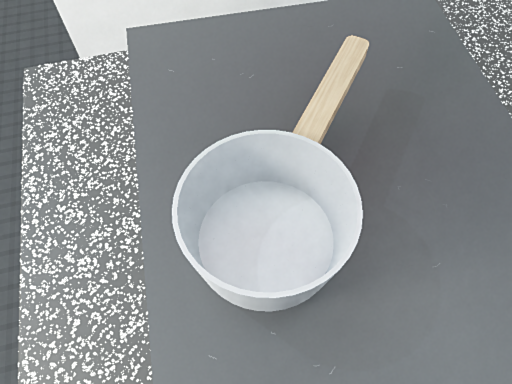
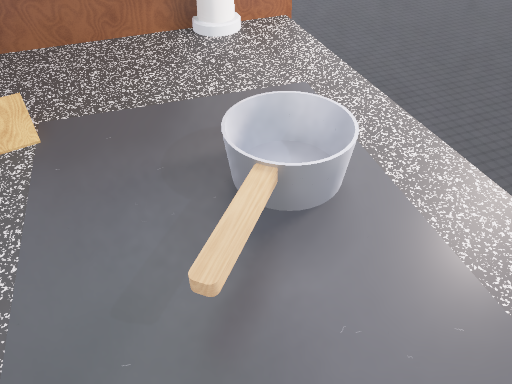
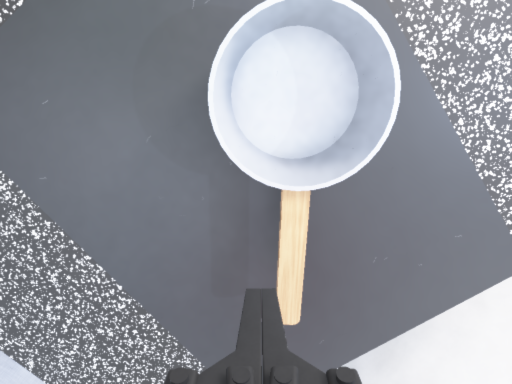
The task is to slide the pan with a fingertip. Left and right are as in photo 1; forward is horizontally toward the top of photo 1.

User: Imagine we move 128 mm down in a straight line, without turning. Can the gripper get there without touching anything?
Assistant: Yes.
